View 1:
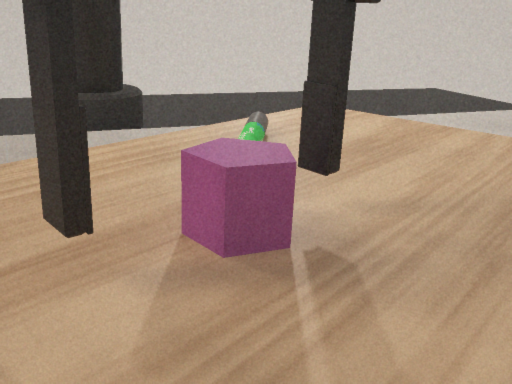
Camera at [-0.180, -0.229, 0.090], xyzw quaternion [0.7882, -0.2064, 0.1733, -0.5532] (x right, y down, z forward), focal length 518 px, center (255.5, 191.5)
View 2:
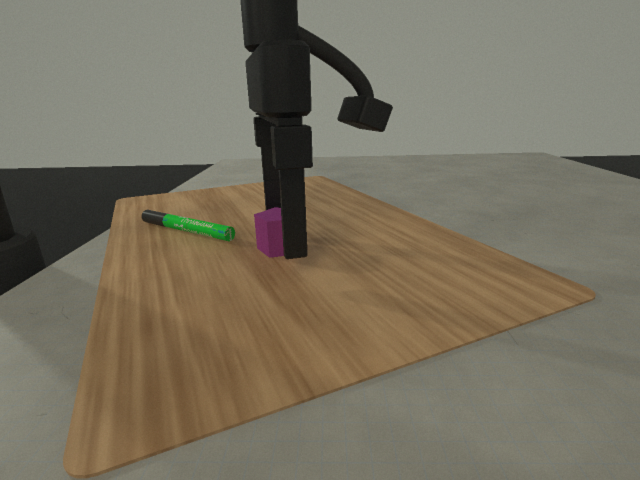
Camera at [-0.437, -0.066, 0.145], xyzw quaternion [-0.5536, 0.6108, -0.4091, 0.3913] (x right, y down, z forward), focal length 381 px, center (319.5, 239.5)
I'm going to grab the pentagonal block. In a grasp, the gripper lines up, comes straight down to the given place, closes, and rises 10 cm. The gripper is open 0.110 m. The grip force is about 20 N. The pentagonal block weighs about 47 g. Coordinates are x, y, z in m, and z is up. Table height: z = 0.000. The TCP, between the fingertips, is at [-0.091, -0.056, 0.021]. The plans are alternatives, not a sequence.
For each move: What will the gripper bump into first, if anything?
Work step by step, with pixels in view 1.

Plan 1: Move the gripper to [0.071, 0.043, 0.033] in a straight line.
Path of the gripper's tip: [215, 193] to [358, 102]
Height above the table: 0.021 m to 0.033 m
After 0.054 m, a finger hits the pentagonal block at [181, 150].
Answer: The pentagonal block

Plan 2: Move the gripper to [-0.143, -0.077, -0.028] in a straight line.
Path of the gripper's tip: [215, 193] to [107, 366]
Height above the table: 0.021 m to -0.028 m
After 0.022 m, a finger hits the pentagonal block at [285, 143].
Answer: The pentagonal block
